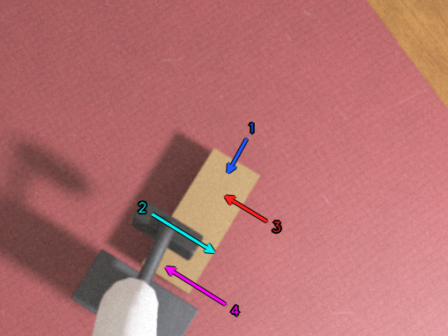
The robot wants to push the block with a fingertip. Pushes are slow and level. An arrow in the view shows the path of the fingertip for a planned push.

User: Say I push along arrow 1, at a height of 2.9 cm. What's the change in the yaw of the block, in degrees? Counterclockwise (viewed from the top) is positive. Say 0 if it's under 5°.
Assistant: 0
